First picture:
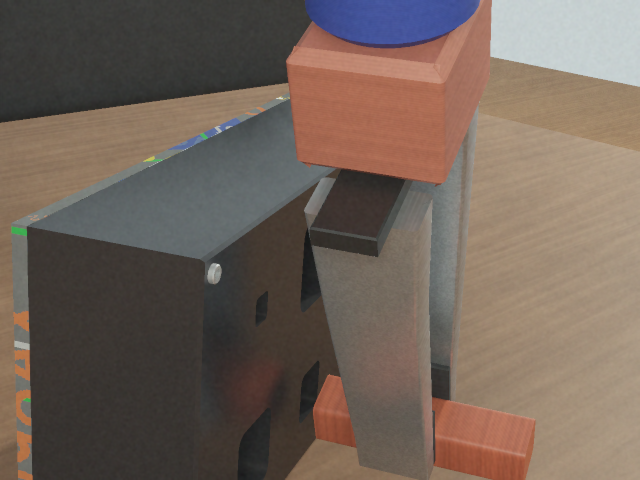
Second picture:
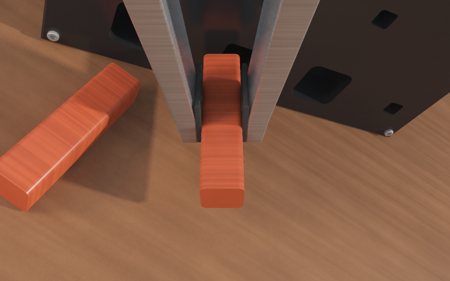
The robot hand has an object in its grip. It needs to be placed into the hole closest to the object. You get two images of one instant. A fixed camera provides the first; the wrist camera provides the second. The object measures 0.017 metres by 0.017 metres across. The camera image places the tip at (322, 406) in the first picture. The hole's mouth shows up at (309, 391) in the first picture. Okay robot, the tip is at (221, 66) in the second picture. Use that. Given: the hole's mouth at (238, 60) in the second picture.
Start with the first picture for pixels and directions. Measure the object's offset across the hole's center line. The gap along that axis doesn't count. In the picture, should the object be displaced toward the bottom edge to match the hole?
No

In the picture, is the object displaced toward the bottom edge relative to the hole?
Yes

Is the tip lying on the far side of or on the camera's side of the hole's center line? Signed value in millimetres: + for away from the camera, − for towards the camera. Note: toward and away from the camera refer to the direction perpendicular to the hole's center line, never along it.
-8

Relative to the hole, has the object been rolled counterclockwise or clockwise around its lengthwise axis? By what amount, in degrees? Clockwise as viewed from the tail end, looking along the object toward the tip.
Counterclockwise, 24°
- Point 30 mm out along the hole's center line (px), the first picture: (391, 409)
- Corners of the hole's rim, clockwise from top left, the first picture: (319, 357), (316, 404), (298, 426), (301, 378)
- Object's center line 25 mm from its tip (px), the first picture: (393, 422)
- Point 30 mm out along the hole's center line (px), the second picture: (239, 107)
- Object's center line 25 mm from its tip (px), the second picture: (221, 107)
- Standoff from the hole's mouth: 8 mm
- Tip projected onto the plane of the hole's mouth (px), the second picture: (221, 54)
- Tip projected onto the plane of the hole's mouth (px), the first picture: (300, 401)
